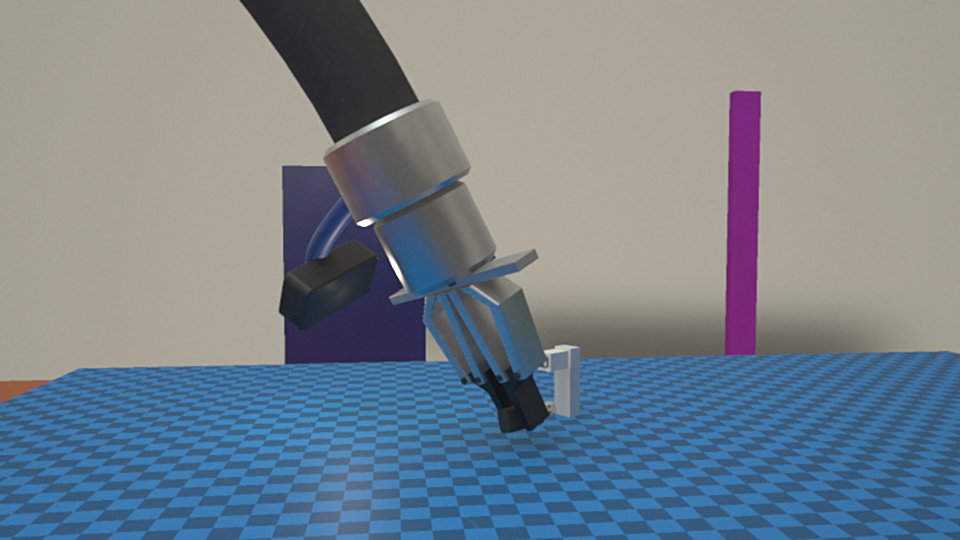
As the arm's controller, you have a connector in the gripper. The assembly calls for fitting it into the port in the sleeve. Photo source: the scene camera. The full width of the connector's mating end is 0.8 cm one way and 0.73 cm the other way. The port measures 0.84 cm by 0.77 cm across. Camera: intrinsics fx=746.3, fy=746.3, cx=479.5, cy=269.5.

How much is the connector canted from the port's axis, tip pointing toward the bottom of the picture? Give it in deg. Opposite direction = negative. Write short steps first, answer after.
Tip at (552, 407)
30 mm back along its center line: (516, 418)
If it were straight, that would be at (517, 415)
The difference has a component of 2.5 px toward the bottom of the picture
At about 1.71 px/mm, that's 2.5 / 1.71 = 1.5 mm
Its rear end leans asin(1.5 / 30) = 3° that way, so its tip points toward the top of the picture
Answer: -3
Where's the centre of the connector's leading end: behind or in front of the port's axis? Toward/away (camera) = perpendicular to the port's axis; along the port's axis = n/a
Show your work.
Tip at (552, 407), port at (544, 361)
Gap along the axis ≈ 28.9 mm
Pushed straight in, it lands at (583, 400)
Its miss has a component of 30.0 px toward the viewer
Scale that way ≈ 1.09 px/mm
Offset = 30.0 / 1.09 = 27.5 mm
Answer: In front
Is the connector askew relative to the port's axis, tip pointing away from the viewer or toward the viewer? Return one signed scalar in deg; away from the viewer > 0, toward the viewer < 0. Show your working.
Tip at (552, 407)
30 mm back along its center line: (516, 418)
If it were straight, that would be at (517, 415)
The difference has a component of 2.0 px away from the viewer
At about 1.13 px/mm, that's 2.0 / 1.13 = 1.8 mm
Its rear end leans asin(1.8 / 30) = 3° that way, so its tip points toward the viewer
Answer: -3
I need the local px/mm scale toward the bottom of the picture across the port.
1.5
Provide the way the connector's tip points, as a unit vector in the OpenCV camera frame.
[0.78, -0.10, 0.62]
